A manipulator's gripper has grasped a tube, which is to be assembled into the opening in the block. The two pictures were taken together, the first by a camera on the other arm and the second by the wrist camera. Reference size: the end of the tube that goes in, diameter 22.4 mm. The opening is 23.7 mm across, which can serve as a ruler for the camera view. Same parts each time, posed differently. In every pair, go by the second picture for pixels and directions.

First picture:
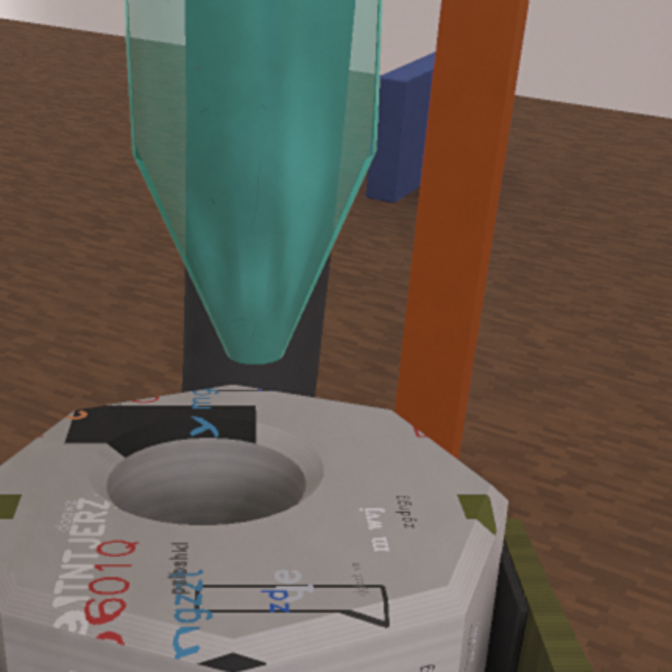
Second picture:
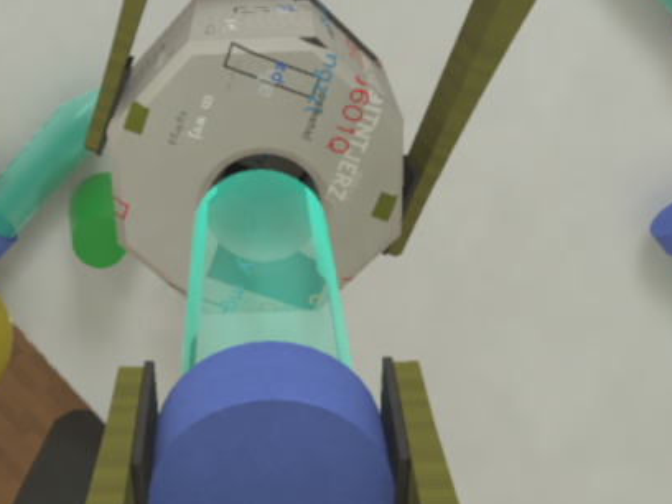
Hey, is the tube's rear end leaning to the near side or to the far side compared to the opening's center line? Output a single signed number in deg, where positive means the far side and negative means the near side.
0
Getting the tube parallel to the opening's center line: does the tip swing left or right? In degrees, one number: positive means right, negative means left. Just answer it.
1
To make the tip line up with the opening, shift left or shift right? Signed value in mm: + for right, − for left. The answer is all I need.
1.1
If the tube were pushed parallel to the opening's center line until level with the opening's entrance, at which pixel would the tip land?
(257, 155)
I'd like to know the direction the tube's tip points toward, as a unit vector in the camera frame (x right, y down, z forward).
[0.00, -0.46, 0.89]
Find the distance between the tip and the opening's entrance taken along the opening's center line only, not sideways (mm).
18.3 mm

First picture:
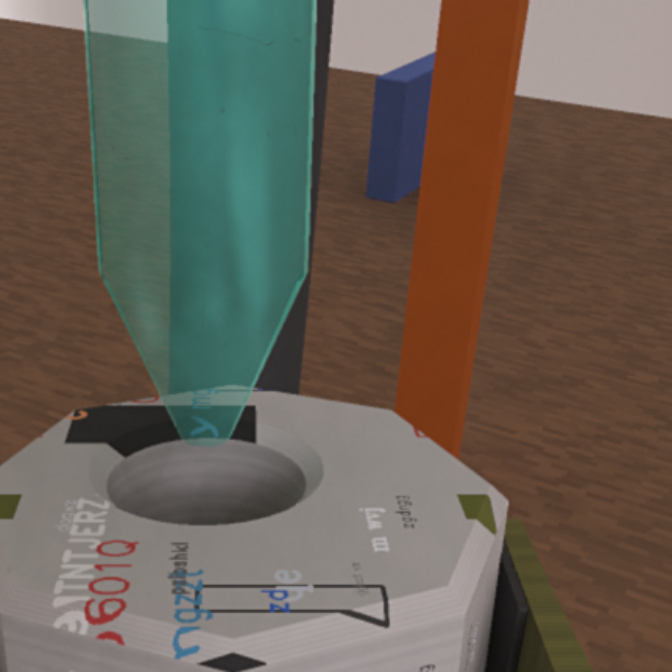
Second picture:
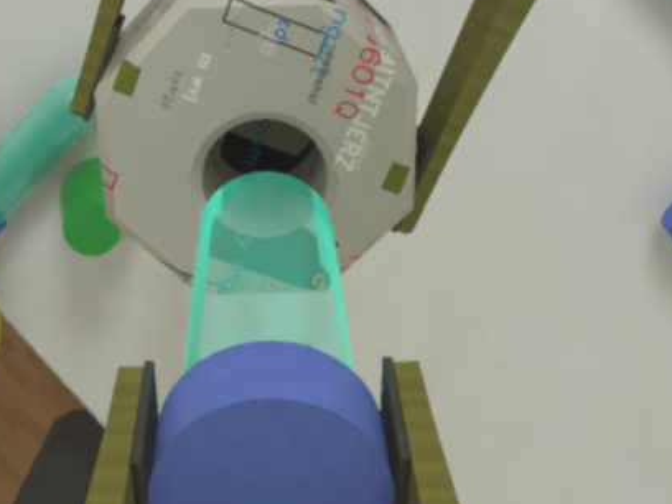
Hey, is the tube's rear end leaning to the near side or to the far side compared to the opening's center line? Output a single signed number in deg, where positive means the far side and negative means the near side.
0
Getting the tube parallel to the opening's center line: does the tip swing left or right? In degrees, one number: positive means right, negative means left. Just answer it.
0
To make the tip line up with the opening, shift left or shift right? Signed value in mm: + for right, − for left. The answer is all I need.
0.0
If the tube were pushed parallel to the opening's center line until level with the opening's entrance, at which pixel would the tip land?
(264, 183)
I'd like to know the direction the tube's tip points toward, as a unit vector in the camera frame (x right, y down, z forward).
[0.01, -0.46, 0.89]
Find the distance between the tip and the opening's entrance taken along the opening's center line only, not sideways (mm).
3.9 mm
